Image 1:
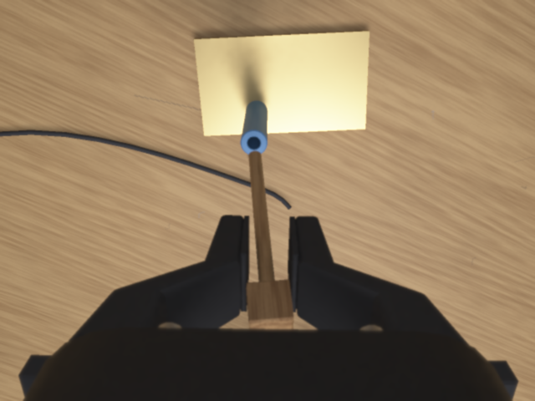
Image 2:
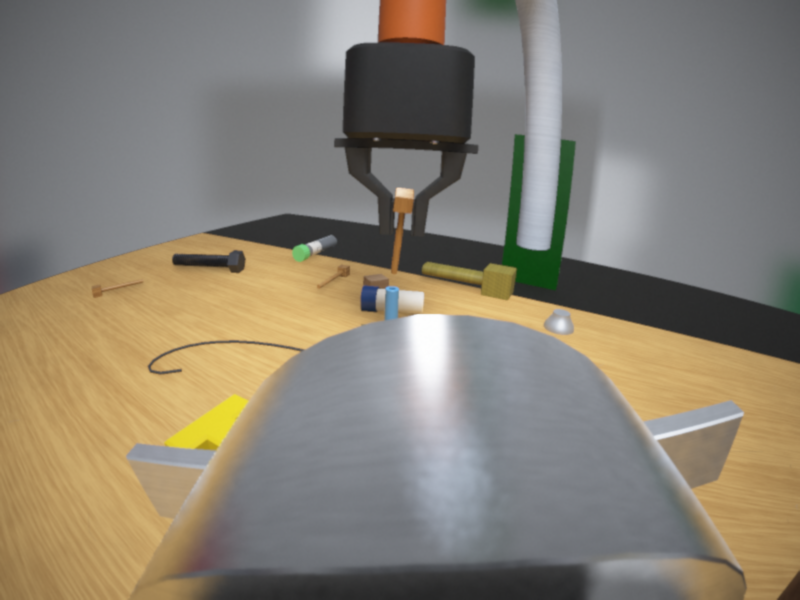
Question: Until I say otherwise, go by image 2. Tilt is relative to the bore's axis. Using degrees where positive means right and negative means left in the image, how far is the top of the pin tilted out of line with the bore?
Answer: 4°
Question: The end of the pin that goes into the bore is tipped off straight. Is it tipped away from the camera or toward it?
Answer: away
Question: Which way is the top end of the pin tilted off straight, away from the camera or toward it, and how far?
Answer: Toward the camera, 23 degrees
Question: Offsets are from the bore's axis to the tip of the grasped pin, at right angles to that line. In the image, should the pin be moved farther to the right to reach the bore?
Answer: No
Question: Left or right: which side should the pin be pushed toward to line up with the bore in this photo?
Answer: left
